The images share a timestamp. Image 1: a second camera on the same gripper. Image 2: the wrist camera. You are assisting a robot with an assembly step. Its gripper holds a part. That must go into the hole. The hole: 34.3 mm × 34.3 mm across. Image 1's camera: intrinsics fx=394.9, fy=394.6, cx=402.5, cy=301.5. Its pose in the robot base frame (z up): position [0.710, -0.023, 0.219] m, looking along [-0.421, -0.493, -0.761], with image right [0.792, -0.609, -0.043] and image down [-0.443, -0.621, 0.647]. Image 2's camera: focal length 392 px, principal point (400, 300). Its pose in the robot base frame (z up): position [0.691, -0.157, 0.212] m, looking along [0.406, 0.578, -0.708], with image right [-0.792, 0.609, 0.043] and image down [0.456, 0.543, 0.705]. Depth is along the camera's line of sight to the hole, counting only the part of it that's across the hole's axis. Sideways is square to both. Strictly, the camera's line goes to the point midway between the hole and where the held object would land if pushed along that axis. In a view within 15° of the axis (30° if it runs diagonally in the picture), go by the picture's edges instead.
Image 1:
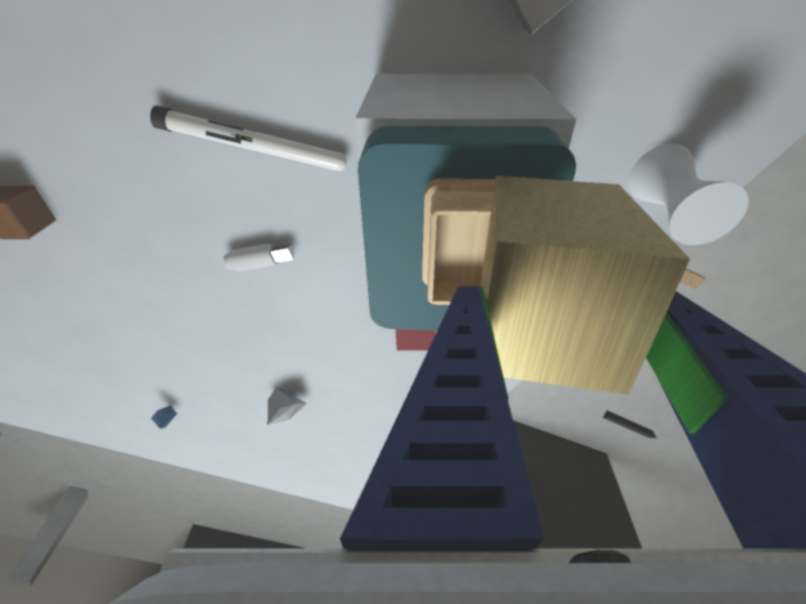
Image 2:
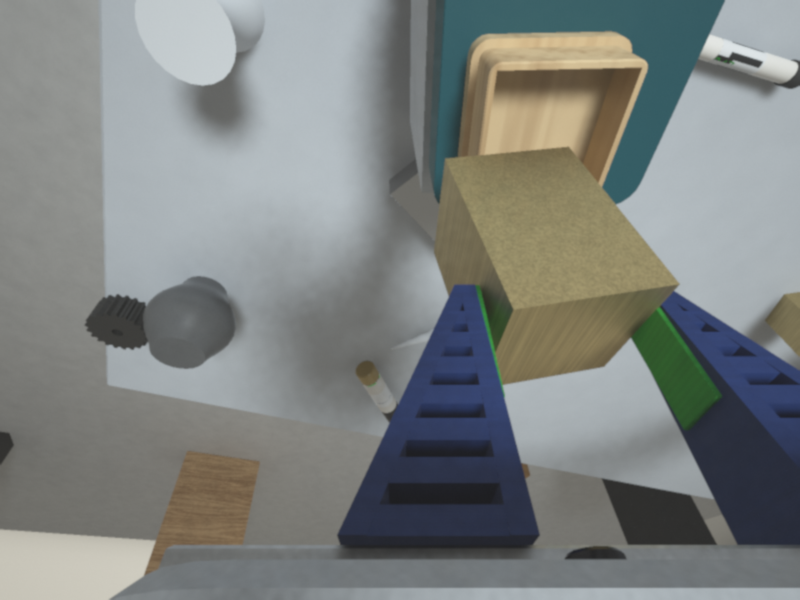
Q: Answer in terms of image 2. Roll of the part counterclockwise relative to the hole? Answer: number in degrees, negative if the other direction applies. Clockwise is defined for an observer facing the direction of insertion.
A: -1

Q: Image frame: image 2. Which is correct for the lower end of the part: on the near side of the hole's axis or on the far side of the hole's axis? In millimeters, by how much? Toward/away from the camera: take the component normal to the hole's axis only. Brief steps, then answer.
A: Image 2: leading end at (494, 204), hole at (550, 142)
Image 1: leading end at (543, 235), hole at (486, 262)
Let g be the gap along the axis, d the offset away from image 2's camera, and s the offset to the right in image 2
s ≈ -19.8 mm
In image 2 it looks 3.7 mm out along the axis: 0.52 g + 0.84 d + 0.14 s = 3.7
In image 1 it looks -4.3 mm out along the axis: 0.58 g - 0.77 d + 0.27 s = -4.3
Solving: g = 6.6 mm, d = 3.6 mm
So: far side, 3.6 mm

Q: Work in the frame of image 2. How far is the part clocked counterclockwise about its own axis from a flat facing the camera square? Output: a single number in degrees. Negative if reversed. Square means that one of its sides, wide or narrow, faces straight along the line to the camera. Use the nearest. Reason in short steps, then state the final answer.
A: Across its leading end, its midline runs from (438, 211) to (548, 198)
Square to the camera, that would run from (444, 233) to (550, 173)
So it's rolled about 32° clockwise
So: -32

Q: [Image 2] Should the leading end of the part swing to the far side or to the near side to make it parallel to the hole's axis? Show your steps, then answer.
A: If it were straight, the part would be seen about 35° from end-on
It's seen about 46° from end-on
Its back end leans 46 - 35 = 11° to the far side, so its leading end points to the near side
So: far side

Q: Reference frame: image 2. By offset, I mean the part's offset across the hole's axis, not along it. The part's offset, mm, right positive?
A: -19.8 mm

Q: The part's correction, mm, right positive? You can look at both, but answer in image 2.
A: 19.8 mm
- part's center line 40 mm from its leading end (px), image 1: (563, 309)
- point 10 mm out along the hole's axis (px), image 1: (490, 281)
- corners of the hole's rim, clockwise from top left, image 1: (436, 214), (551, 216), (529, 303), (432, 301)
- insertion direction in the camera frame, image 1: [0.04, -0.65, 0.76]
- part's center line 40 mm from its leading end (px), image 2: (555, 322)
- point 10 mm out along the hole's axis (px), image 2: (563, 159)
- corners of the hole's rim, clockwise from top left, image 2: (497, 70), (642, 67), (592, 197), (477, 201)
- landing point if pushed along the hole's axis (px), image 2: (489, 192)
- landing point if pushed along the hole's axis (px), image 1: (538, 224)
